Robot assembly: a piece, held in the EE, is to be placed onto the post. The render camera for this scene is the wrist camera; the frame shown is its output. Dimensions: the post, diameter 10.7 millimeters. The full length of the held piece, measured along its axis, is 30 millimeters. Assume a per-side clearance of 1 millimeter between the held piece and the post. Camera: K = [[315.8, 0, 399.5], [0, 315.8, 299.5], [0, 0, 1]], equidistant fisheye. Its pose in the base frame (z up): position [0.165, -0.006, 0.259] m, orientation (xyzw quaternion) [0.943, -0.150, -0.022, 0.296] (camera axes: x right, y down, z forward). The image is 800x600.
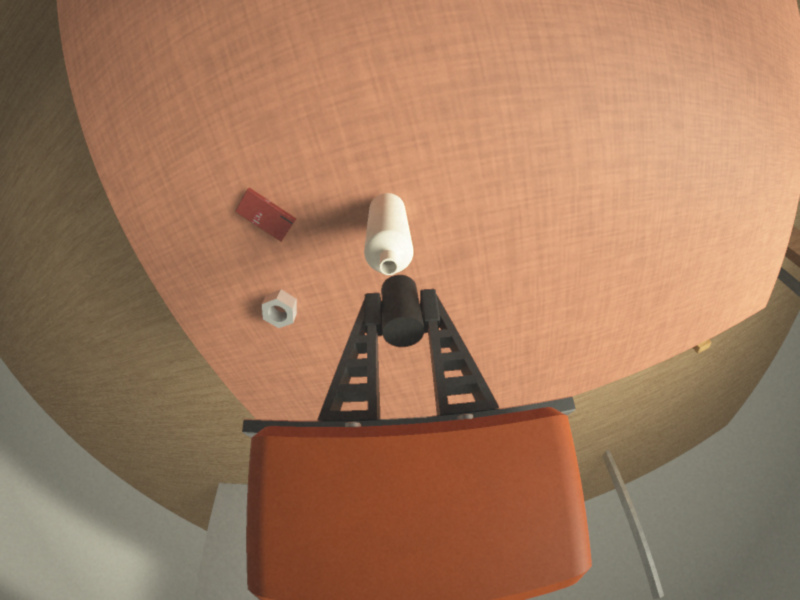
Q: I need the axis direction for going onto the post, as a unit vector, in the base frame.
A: [0.00, 0.00, -1.00]
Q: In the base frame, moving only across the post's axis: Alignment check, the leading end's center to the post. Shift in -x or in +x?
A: -x
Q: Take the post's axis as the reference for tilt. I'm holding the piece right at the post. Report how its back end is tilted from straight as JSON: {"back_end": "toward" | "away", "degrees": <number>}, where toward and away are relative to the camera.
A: {"back_end": "away", "degrees": 3}
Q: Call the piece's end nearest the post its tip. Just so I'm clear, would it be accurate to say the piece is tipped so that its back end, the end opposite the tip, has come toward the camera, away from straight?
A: No
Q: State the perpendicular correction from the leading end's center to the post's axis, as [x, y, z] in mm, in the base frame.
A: [-5.1, -2.4, 0.0]
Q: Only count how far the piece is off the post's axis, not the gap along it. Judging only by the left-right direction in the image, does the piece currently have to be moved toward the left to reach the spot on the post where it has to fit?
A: Yes
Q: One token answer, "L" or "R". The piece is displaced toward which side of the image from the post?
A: R
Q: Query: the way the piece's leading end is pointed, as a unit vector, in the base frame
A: [0.00, 0.06, -1.00]
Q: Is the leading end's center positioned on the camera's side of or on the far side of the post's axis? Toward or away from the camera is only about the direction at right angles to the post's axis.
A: camera's side
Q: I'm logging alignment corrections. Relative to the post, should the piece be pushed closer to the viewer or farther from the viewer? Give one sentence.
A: It should be pushed farther from the viewer.
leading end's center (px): [398, 289]
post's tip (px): [389, 267]
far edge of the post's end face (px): [389, 275]
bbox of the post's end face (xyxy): [379, 258, 398, 275]
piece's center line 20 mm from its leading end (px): [401, 316]
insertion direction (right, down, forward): [-0.05, -0.56, 0.82]
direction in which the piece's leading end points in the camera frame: [-0.06, -0.61, 0.79]
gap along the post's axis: 29.1 mm
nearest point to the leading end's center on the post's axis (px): [390, 295]
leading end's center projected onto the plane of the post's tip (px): [396, 261]
